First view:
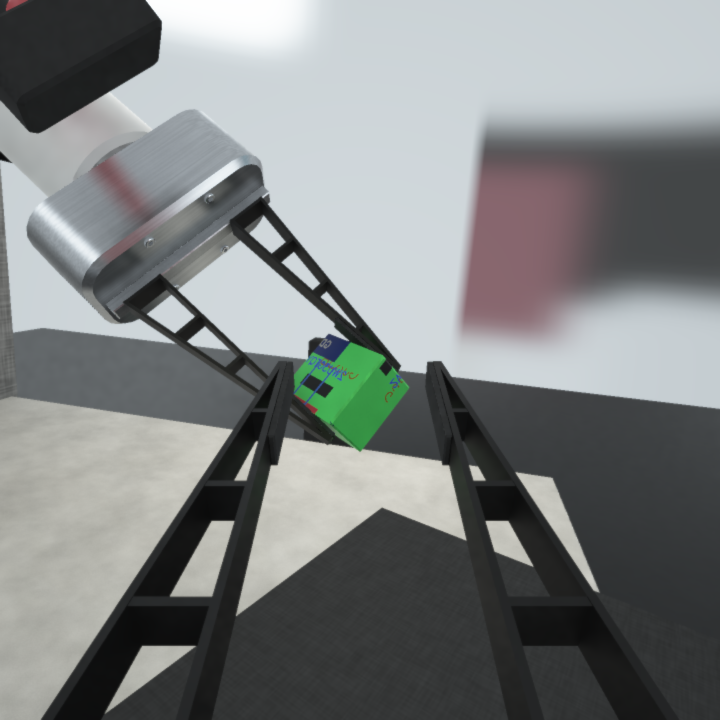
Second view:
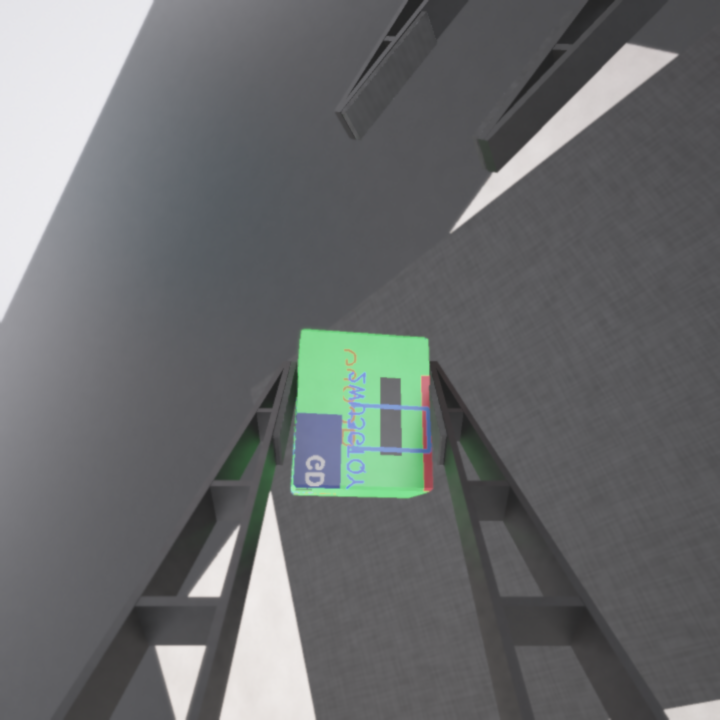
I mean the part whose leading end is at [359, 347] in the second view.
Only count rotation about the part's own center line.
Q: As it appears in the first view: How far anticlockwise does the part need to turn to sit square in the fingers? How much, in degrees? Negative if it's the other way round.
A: -9
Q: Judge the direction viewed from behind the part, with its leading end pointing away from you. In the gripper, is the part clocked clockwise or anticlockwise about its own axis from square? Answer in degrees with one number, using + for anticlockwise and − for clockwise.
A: -9
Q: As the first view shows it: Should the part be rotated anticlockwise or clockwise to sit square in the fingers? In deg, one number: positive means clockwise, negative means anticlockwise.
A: 9
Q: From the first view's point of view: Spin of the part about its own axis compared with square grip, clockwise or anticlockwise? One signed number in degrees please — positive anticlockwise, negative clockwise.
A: 9
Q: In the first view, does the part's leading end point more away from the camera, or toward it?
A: Toward
